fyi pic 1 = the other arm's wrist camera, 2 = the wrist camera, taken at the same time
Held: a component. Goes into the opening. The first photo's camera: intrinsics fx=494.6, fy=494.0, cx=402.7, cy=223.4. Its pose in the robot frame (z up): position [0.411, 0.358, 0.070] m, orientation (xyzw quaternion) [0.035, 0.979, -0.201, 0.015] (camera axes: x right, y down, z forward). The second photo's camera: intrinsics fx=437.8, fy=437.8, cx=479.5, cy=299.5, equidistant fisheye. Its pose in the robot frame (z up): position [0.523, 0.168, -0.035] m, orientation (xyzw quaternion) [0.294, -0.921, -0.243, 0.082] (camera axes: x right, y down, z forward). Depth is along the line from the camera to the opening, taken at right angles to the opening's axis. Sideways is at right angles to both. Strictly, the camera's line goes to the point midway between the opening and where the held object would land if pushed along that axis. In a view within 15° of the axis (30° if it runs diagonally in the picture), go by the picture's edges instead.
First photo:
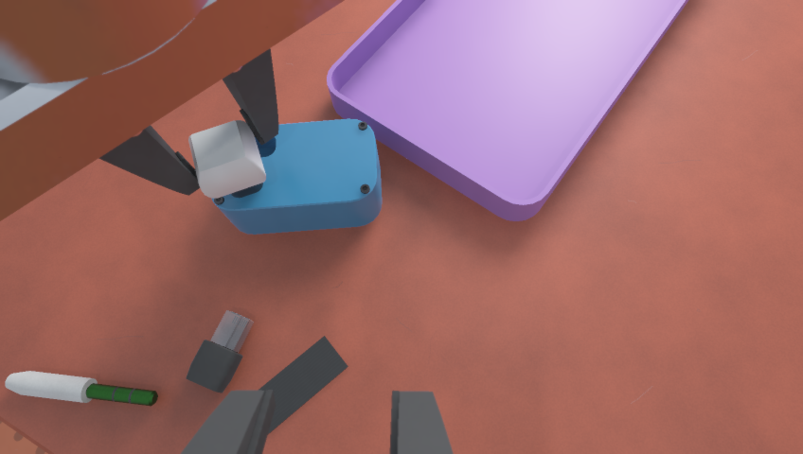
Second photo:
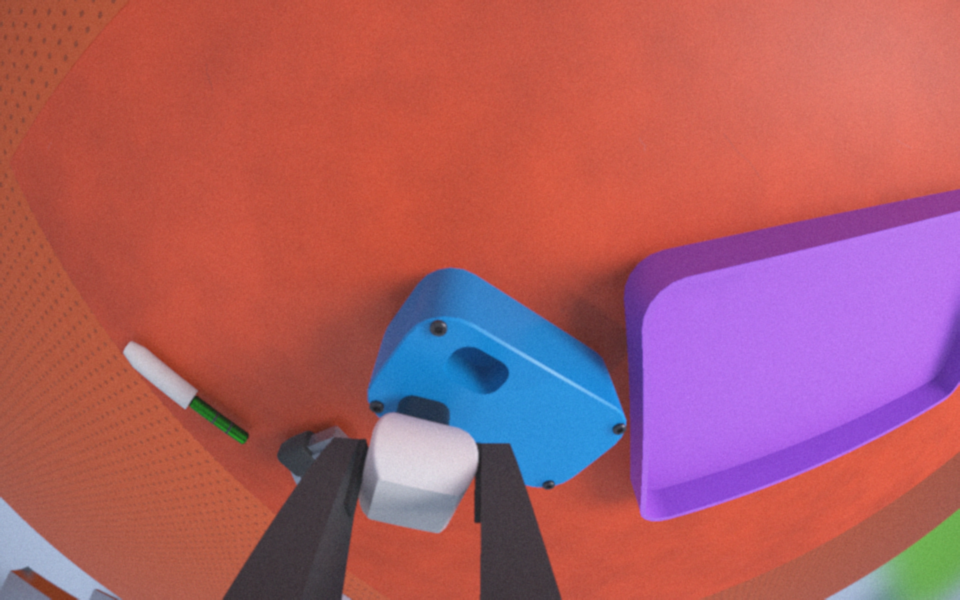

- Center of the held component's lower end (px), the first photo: (246, 185)
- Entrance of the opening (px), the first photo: (257, 145)
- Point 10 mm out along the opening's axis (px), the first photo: (250, 133)
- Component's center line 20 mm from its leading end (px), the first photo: (230, 163)
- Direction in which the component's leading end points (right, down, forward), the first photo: [0.04, 0.39, 0.92]
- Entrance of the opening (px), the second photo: (476, 371)
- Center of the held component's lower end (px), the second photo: (423, 410)
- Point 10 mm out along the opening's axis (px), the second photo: (476, 396)
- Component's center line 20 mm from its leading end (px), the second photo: (416, 464)
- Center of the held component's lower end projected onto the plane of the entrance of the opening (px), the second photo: (423, 410)
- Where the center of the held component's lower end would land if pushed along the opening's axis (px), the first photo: (246, 185)
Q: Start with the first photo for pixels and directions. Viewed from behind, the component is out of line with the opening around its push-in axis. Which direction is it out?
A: Counterclockwise
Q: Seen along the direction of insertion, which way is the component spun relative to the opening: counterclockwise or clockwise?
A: It's spun counterclockwise.
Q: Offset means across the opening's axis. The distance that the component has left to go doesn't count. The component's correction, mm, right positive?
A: 14 mm
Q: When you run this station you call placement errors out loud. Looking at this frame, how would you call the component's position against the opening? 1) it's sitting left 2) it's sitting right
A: 1
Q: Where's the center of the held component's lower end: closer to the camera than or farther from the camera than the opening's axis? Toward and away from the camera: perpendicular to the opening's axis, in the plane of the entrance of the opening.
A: Closer
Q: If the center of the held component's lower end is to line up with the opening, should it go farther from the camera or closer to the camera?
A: Farther
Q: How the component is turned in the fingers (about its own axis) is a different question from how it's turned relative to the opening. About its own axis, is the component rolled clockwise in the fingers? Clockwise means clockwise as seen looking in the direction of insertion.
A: Yes
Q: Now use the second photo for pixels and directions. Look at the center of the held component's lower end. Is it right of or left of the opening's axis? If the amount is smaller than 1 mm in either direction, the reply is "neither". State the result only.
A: Left
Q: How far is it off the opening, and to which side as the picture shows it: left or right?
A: 14 mm to the left
